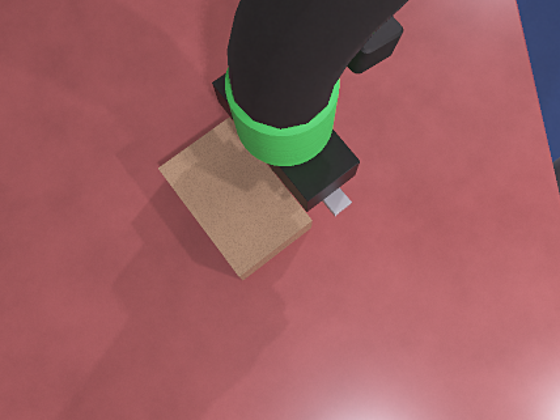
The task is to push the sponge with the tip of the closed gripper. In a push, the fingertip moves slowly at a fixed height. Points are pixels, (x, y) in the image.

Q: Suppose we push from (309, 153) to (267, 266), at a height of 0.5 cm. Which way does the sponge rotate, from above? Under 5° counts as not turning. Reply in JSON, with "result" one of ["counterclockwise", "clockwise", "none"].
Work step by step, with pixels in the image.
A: In the image, it goes mostly down.
The center of mass is at (236, 198).
The push's line passes right of the center of mass.
Pushing down, right of the center of mass, turns it clockwise.
Answer: {"result": "clockwise"}
